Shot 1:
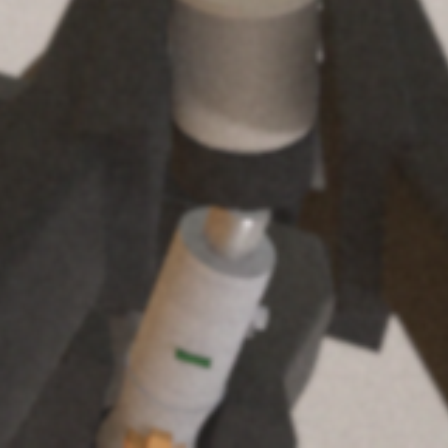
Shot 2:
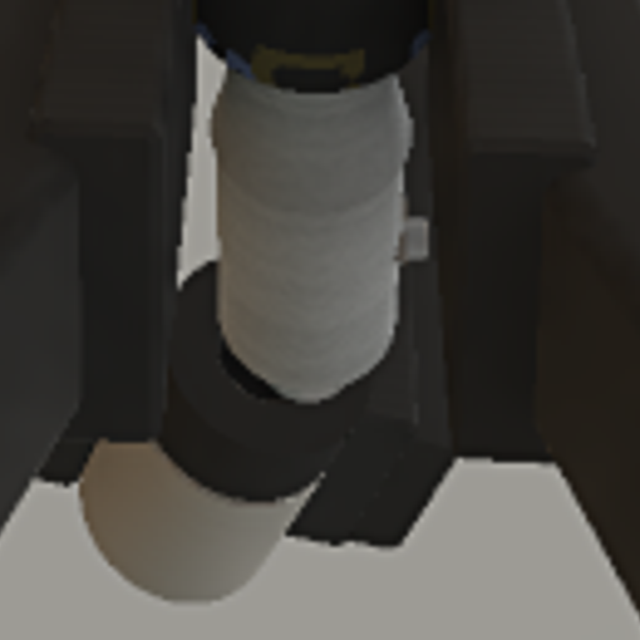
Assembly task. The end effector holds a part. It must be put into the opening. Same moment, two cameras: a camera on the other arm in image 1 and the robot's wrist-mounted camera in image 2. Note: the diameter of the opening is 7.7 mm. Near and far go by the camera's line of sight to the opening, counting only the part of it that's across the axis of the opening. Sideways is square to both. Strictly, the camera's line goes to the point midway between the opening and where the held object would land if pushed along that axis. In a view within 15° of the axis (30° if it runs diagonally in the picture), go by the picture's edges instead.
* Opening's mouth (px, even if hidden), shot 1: [243, 167]
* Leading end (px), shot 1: [243, 202]
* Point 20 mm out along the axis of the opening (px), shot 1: [241, 315]
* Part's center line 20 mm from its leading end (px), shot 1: [190, 334]
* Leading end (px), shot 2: [306, 359]
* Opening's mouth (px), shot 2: [268, 351]
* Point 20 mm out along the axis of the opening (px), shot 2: [360, 200]
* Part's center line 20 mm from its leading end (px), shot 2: [309, 184]
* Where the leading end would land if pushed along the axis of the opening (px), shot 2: [267, 421]
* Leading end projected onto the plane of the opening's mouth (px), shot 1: [244, 139]
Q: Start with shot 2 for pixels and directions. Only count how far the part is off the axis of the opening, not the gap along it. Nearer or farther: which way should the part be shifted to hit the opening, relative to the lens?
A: Farther
